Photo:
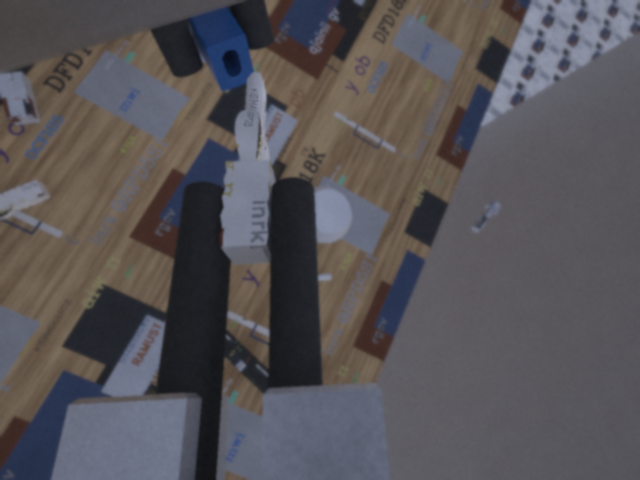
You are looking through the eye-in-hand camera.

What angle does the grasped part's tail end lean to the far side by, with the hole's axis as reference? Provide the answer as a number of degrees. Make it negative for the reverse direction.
-8

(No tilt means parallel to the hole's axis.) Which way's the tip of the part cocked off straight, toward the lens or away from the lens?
Away

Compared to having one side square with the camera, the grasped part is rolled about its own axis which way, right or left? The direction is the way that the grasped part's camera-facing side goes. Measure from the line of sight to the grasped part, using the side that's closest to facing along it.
Left

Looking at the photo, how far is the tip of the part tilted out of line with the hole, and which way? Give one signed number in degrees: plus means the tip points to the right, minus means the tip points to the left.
24°

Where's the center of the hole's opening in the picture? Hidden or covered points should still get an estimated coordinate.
[232, 64]

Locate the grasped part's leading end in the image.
[257, 81]

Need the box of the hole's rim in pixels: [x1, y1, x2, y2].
[223, 50, 242, 77]

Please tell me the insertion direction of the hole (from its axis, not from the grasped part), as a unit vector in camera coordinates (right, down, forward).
[-0.47, -0.81, 0.35]

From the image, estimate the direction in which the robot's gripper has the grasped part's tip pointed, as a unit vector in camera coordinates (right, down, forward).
[-0.05, -0.91, 0.42]

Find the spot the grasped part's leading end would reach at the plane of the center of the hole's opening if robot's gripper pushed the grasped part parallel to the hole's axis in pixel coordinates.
[243, 58]

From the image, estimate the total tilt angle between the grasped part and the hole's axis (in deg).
26 degrees
